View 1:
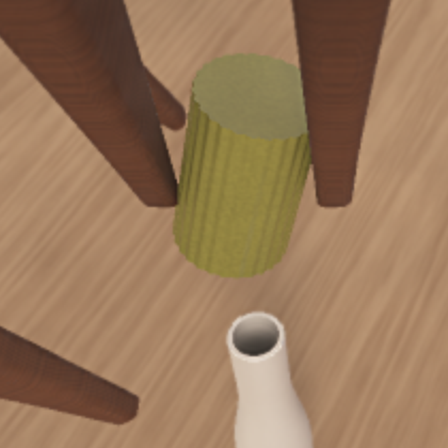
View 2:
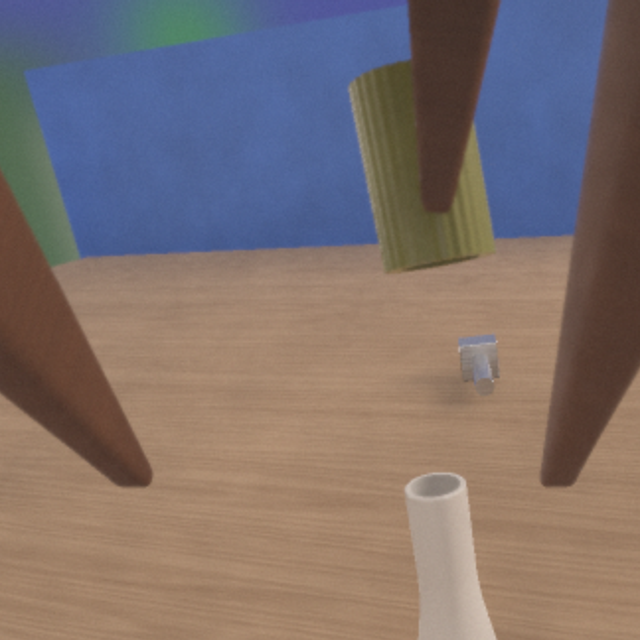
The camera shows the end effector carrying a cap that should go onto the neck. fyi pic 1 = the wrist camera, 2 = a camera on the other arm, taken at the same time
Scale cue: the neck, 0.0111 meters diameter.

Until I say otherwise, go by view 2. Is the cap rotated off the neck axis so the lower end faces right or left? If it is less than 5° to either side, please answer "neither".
neither

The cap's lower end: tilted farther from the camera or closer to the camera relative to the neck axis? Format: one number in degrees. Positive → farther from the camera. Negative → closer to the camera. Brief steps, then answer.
If it were straight, the cap would be seen about 79° from end-on
It's seen about 94° from end-on
Its top leans 94 - 79 = 15° farther from the camera, so its lower end points closer to the camera
Answer: -15

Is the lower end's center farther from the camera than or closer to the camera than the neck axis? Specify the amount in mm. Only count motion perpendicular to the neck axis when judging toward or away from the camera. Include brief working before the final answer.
View 2: lower end at (440, 263), neck at (435, 485)
View 1: lower end at (231, 233), neck at (255, 335)
Let g be the gap along the axis, d the offset away from view 2's camera, and s the offset to the right in view 2
s ≈ 5.7 mm
In view 2 it looks 34.9 mm out along the axis: 0.9 g + 0.43 d - 0.01 s = 34.9
In view 1 it looks -1.0 mm across the axis (right is positive): 0.98 d - 0.18 s = -1.0
Solving: g = 38.8 mm, d = 0.0 mm
Answer: 0.0 mm
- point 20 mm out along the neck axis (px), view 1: (245, 274)
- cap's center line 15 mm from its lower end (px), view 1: (245, 163)
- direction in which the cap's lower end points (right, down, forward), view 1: [-0.24, 0.69, 0.68]
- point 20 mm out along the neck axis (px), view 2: (420, 379)
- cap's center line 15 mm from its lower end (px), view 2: (422, 165)
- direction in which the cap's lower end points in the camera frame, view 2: [0.18, 0.97, 0.19]
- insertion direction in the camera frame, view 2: [0.11, 0.90, 0.42]
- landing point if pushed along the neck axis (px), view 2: (466, 481)
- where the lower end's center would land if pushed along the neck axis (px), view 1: (255, 361)

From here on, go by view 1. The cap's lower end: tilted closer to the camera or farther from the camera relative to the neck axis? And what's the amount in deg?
1° closer

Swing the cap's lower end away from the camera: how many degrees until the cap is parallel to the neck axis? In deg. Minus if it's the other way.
1

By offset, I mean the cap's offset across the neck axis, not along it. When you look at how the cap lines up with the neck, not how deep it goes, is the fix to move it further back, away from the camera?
Yes

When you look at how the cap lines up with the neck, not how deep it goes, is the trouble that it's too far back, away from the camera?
No

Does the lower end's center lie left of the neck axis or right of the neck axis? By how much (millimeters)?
1.0 mm left

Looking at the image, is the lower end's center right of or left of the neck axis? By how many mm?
1.0 mm left
